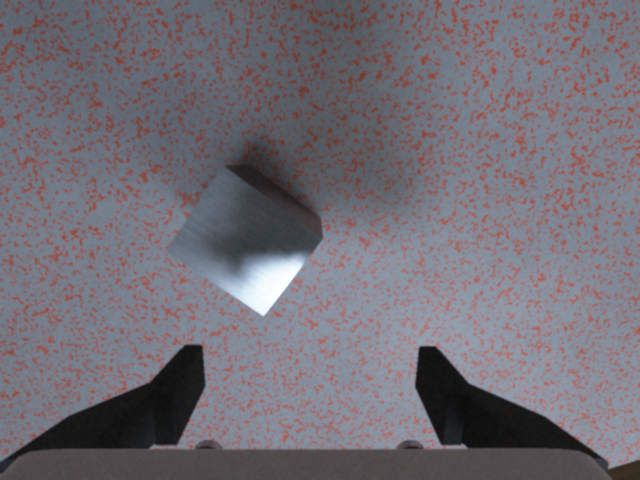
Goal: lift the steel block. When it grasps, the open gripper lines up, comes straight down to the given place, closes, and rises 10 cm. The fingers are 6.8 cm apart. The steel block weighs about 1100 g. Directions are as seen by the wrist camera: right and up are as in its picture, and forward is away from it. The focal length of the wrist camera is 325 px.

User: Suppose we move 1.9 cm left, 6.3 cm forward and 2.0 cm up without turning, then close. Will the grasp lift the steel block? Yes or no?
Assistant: No

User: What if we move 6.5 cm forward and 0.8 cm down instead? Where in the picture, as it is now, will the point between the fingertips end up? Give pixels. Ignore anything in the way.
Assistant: [314, 333]

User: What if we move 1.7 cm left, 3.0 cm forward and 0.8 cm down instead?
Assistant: [271, 357]

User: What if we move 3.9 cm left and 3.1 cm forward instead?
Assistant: [220, 337]

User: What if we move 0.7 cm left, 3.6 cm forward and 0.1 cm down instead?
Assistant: [297, 336]

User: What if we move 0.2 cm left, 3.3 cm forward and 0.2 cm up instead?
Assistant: [308, 331]

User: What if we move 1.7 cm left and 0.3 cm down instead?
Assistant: [257, 374]

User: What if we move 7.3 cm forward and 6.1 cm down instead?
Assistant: [314, 425]

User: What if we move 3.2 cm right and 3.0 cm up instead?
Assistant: [409, 272]
